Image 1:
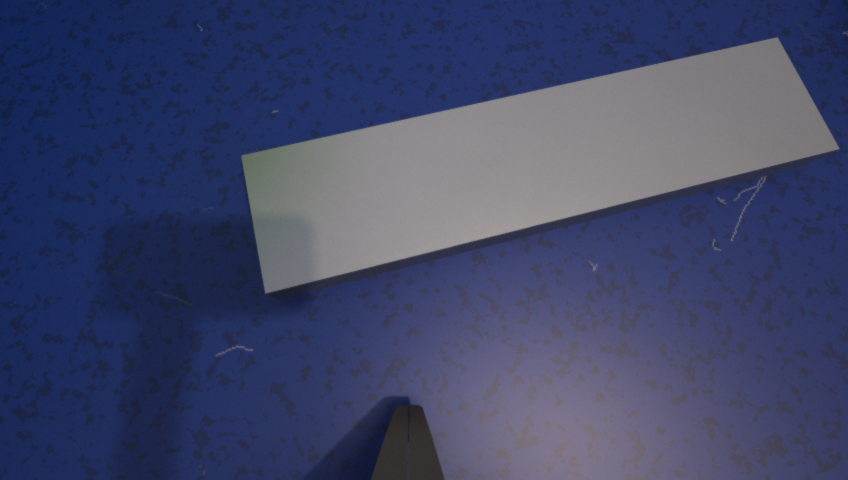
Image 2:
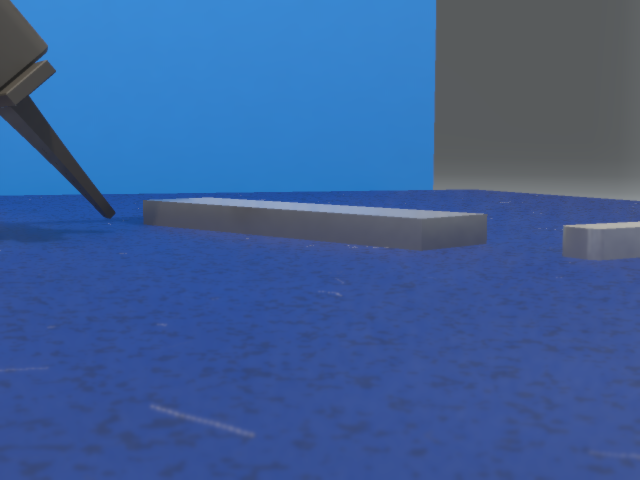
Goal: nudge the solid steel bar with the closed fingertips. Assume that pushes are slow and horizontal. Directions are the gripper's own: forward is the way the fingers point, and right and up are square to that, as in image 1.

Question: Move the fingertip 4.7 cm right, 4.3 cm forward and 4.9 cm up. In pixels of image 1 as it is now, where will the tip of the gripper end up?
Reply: [566, 184]

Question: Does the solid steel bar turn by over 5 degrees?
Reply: No

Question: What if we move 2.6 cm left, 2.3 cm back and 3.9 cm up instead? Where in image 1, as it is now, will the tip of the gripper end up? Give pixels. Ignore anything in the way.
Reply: [266, 350]
